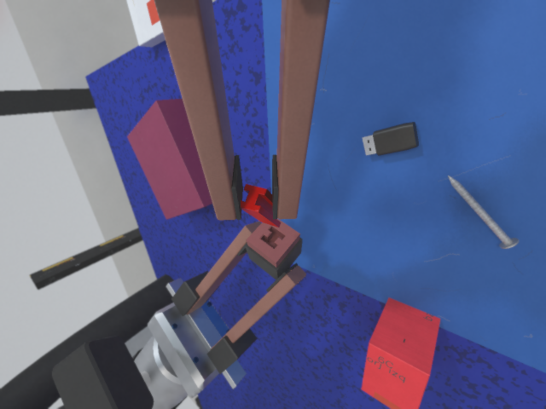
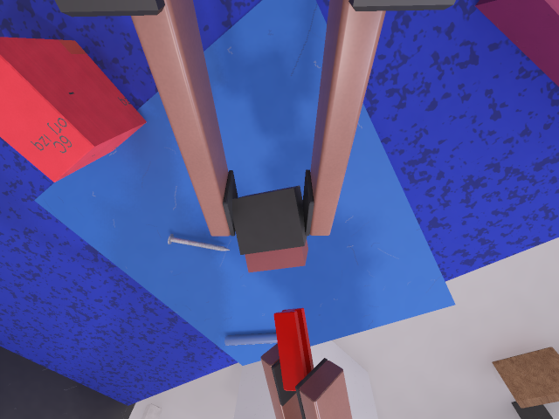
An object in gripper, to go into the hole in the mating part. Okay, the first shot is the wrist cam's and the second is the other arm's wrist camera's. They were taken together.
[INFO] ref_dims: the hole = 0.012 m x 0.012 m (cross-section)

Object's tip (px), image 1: (273,215)
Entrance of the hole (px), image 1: (273,236)
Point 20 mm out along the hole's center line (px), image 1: (271,222)
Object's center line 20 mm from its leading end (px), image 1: (261,205)
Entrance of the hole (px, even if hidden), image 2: (280,259)
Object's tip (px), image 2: (288,310)
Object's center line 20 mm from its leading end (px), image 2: (295,353)
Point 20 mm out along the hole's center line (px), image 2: (288,298)
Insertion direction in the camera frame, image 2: [-0.19, -0.98, -0.08]
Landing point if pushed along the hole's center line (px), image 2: (279,259)
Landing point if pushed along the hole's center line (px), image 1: (275,236)
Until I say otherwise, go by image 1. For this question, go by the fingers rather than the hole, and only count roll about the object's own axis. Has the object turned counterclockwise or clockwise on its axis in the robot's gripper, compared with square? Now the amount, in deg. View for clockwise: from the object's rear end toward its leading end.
22° clockwise
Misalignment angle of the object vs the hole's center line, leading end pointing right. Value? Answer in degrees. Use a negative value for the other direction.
16
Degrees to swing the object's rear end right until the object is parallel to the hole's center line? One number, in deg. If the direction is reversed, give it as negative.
16
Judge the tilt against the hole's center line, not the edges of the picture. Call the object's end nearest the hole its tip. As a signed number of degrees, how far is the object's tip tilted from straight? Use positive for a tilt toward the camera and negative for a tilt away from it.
-14°
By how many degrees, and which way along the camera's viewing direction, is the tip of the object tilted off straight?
14° away from the camera
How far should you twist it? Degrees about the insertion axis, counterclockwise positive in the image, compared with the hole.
-16
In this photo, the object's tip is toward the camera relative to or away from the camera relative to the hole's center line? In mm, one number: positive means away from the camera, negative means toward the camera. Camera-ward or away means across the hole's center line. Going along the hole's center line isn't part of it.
0.1
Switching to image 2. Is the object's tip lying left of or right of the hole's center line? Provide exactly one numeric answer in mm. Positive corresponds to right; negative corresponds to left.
-0.9
